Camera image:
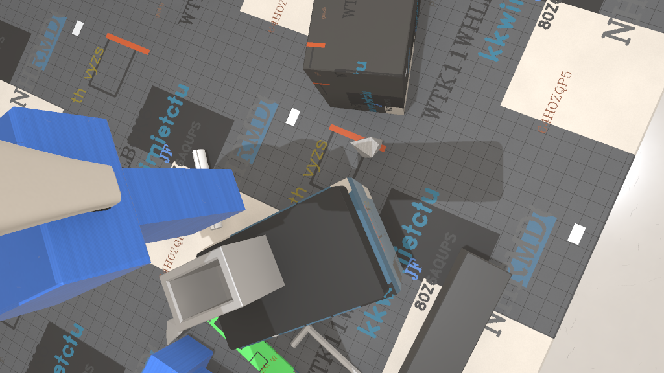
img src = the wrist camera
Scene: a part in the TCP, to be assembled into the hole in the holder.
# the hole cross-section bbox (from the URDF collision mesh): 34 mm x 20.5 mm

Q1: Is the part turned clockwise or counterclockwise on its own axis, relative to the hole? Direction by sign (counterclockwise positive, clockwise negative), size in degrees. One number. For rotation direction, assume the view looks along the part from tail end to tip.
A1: -2

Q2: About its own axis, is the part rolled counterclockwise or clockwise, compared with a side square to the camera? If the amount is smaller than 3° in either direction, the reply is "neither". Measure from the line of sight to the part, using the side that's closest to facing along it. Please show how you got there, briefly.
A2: Across its tip, its midline runs from [204, 183] to [218, 222]
Square to the camera, that would run from [209, 181] to [213, 223]
So it's rolled about 16° counterclockwise
Answer: counterclockwise

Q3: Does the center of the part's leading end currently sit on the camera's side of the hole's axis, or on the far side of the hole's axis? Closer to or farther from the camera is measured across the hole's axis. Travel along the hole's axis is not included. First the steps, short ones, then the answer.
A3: Tip at [211, 202], hole at [198, 290]
Gap along the axis ≈ 2.8 mm
Pushed straight in, it lands at [215, 202]
Its miss has a component of 35.7 px towards the camera
Scale that way ≈ 1.64 px/mm
Offset = 35.7 / 1.64 = 21.8 mm
Answer: camera's side
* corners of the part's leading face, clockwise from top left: [179, 195], [231, 169], [245, 209], [192, 234]
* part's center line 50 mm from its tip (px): [115, 212]
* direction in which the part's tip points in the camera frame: [0.40, -0.03, 0.92]
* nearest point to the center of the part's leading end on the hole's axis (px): [194, 292]
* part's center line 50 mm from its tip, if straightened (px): [115, 212]
